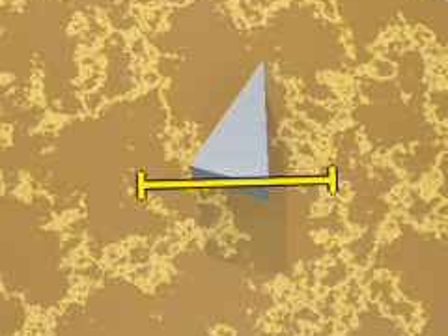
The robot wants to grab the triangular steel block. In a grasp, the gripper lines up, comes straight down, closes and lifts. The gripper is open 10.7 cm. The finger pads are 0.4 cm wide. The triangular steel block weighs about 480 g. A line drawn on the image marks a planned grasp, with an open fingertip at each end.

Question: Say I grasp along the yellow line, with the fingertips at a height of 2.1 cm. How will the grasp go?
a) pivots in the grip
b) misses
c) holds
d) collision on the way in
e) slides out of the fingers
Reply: e
